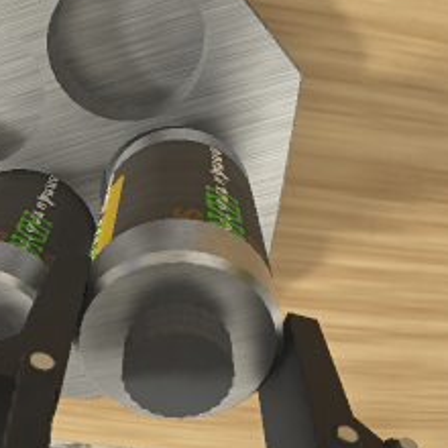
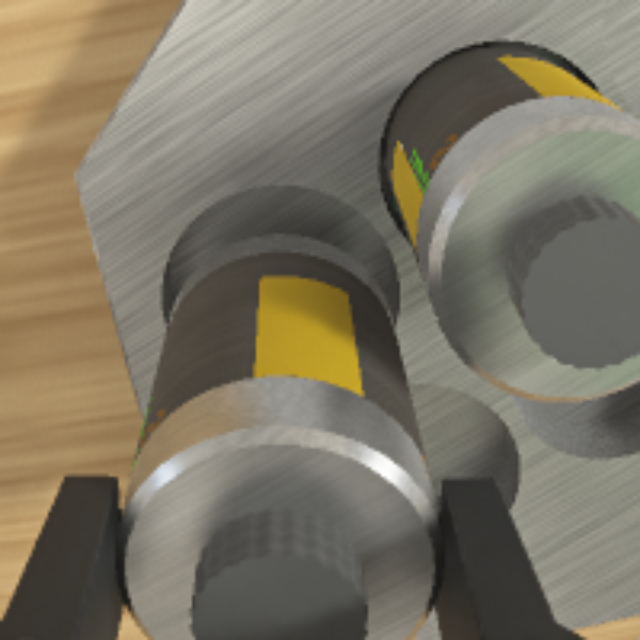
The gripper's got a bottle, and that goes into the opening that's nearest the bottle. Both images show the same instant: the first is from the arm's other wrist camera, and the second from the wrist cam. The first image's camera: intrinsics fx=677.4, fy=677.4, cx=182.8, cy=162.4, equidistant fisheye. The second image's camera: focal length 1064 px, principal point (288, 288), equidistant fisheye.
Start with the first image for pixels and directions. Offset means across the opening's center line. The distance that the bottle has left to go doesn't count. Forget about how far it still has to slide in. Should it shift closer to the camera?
No

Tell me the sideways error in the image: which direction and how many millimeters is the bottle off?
Right, 1.6 mm
